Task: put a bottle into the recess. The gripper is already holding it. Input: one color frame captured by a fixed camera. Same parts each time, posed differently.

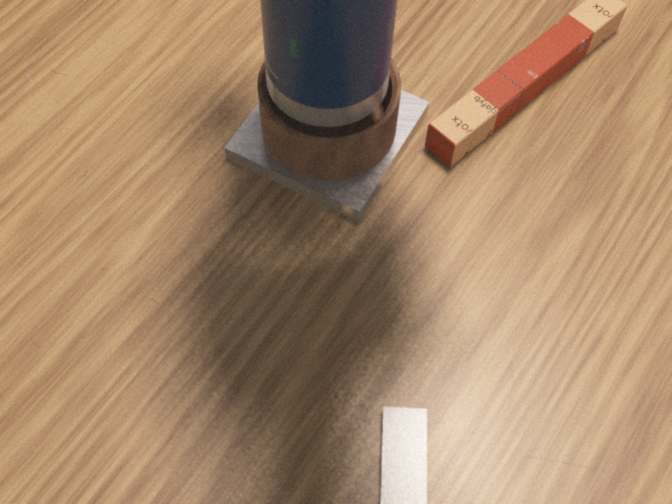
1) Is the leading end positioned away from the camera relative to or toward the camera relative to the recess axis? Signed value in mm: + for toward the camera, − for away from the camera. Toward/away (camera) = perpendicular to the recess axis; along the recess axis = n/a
-1

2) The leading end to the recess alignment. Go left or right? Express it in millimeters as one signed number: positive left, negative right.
-1
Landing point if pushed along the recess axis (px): x=327, y=82
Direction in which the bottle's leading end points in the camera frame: [-0.02, 0.49, 0.87]

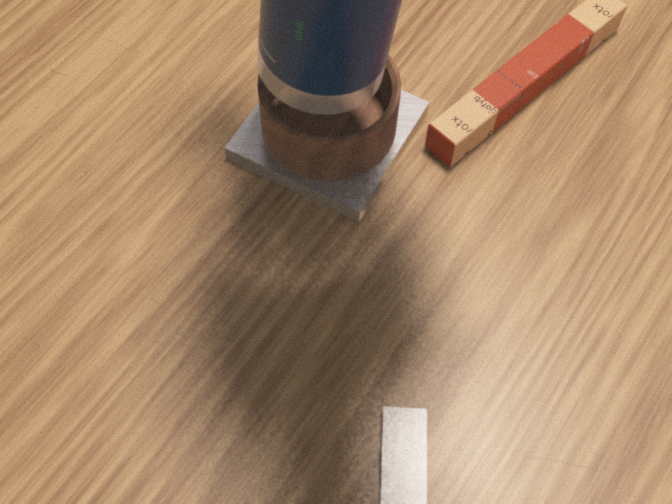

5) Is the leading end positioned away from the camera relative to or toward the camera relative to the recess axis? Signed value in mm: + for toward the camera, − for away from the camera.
3

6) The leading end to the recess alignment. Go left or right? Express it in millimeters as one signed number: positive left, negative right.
-4
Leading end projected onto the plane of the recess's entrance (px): x=320, y=89
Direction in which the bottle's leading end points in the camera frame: [-0.12, 0.47, 0.87]

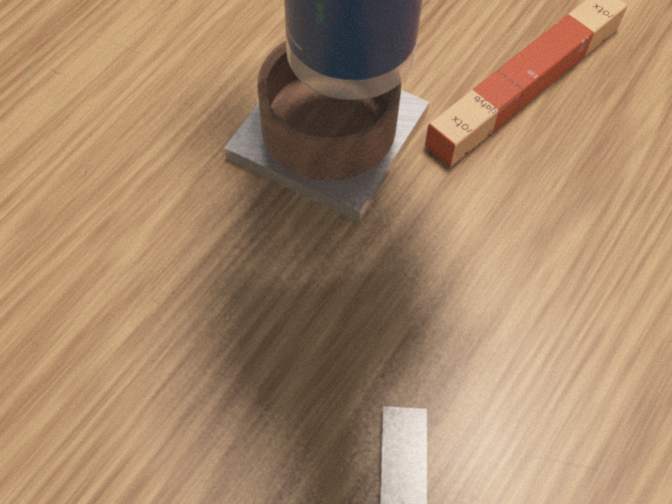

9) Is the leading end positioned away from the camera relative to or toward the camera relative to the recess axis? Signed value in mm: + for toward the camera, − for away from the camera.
1

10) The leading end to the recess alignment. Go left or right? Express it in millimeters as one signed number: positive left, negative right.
8
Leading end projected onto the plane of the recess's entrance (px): x=349, y=85
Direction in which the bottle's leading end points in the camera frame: [-0.02, 0.49, 0.87]

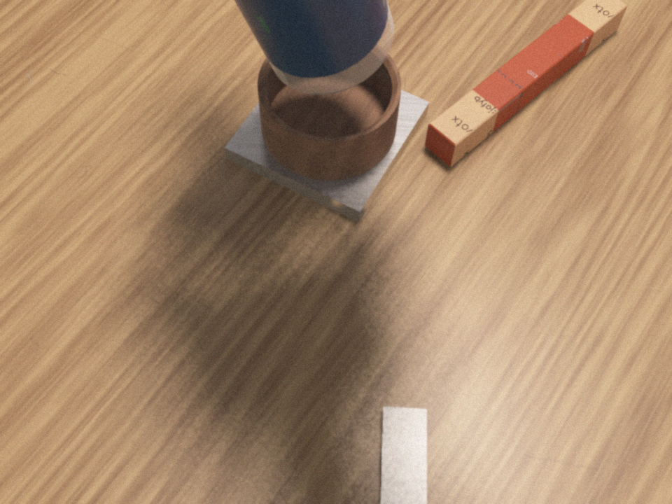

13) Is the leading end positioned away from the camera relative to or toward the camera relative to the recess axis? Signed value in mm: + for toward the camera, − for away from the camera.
0

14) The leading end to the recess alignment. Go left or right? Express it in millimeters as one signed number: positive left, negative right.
1
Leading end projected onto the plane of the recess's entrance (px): x=331, y=82
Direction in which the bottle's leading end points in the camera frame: [0.26, 0.39, 0.88]

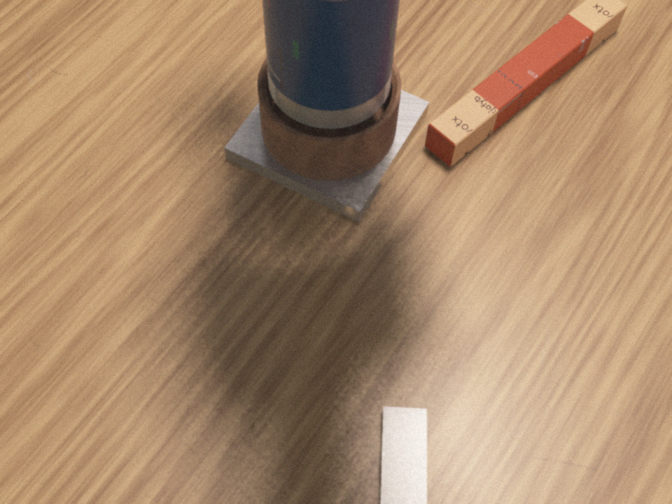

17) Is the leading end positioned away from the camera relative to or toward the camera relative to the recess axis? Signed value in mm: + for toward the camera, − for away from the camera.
0

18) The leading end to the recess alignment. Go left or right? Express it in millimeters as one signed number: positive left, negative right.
0
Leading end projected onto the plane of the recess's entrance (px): x=329, y=83
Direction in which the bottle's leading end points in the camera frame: [-0.02, 0.49, 0.87]

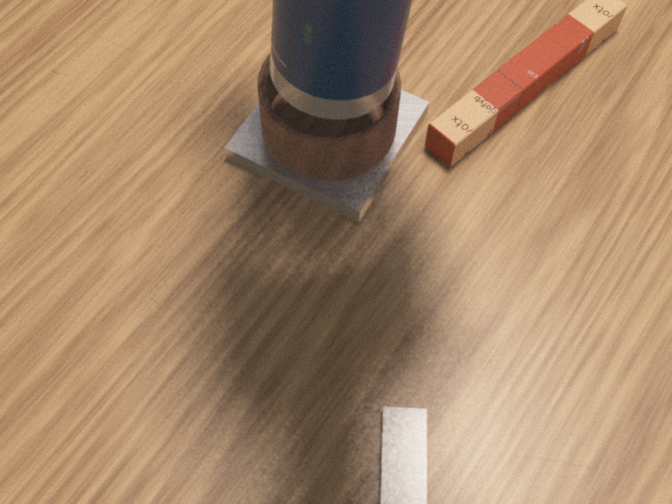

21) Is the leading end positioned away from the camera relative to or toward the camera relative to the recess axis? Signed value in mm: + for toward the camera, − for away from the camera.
2

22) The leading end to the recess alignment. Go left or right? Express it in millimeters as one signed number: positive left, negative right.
1
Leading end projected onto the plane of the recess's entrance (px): x=331, y=87
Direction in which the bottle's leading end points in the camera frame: [-0.09, 0.51, 0.86]

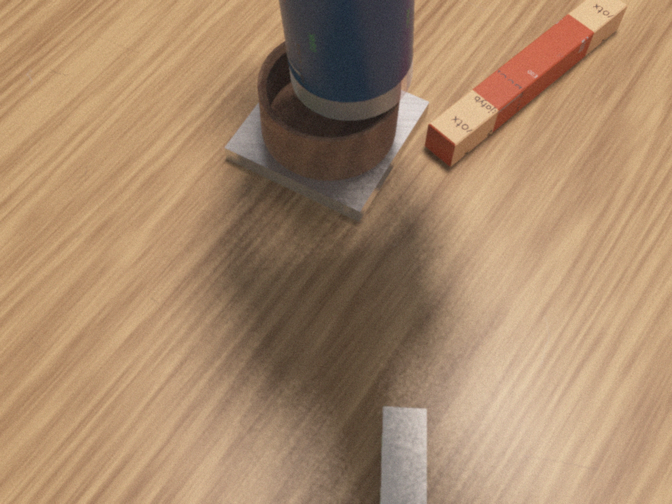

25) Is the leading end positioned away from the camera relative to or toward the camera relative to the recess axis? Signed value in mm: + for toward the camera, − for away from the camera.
-3

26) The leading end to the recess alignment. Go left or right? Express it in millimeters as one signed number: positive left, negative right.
9
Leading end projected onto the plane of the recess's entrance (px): x=351, y=78
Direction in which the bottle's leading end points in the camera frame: [0.06, 0.49, 0.87]
